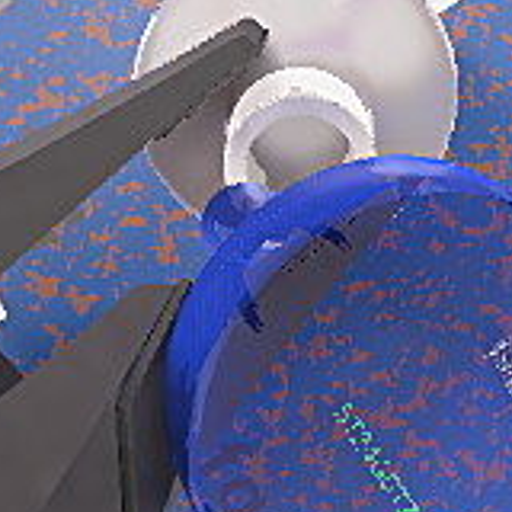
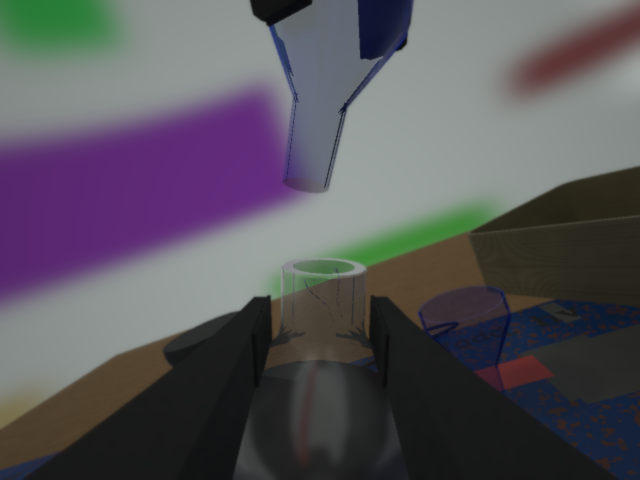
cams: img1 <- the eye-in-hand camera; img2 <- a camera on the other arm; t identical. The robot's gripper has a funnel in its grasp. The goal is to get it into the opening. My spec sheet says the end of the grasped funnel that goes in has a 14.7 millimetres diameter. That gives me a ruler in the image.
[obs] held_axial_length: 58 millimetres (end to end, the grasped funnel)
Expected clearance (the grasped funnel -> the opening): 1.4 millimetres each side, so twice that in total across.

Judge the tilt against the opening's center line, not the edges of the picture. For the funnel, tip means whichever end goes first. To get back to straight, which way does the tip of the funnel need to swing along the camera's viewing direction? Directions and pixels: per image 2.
Away from the camera
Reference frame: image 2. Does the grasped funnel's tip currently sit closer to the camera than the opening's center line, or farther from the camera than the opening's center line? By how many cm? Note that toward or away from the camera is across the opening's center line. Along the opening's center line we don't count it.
0.6 cm closer
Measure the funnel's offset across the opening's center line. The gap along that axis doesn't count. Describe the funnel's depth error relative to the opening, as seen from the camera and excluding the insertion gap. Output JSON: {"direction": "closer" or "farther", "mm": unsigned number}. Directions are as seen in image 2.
{"direction": "closer", "mm": 6}
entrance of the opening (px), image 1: (301, 168)
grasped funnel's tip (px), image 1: (243, 224)
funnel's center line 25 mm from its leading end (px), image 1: (302, 285)
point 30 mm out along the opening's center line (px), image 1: (304, 244)
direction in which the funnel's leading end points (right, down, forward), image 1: [-0.39, -0.17, 0.90]
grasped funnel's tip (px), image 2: (305, 185)
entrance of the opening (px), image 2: (324, 266)
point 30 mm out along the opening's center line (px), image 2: (326, 157)
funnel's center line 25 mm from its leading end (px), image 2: (321, 95)
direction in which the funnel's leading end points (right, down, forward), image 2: [-0.17, 0.98, -0.13]
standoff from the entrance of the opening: 2.2 cm
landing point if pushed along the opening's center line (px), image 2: (304, 270)
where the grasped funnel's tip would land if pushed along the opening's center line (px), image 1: (248, 170)
